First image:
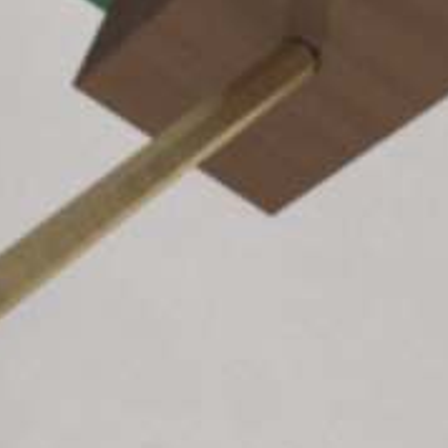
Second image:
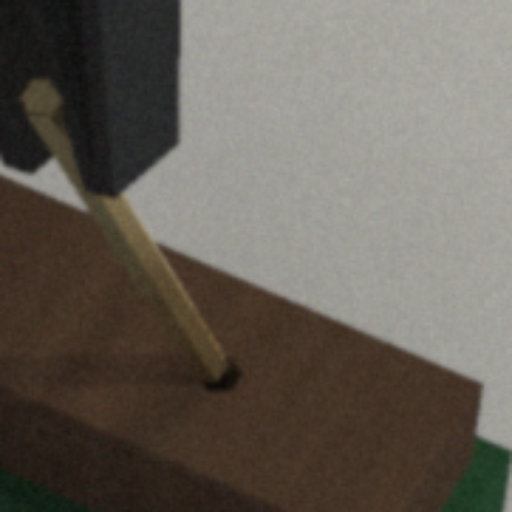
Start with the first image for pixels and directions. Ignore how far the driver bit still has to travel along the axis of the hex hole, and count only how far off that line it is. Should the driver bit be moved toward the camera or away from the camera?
away from the camera
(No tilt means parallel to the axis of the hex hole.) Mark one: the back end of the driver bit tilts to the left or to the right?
left
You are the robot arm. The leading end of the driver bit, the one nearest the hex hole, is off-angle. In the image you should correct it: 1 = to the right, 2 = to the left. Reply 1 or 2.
2
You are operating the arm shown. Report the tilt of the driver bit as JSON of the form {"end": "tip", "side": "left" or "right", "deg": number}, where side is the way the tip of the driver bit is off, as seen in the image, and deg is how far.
{"end": "tip", "side": "right", "deg": 22}
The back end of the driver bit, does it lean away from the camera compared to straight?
No
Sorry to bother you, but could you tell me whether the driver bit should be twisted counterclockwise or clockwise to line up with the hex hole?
Counterclockwise
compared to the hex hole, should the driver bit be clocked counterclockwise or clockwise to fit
counterclockwise
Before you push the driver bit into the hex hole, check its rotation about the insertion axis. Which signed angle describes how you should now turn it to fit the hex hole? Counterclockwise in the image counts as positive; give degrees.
+11°
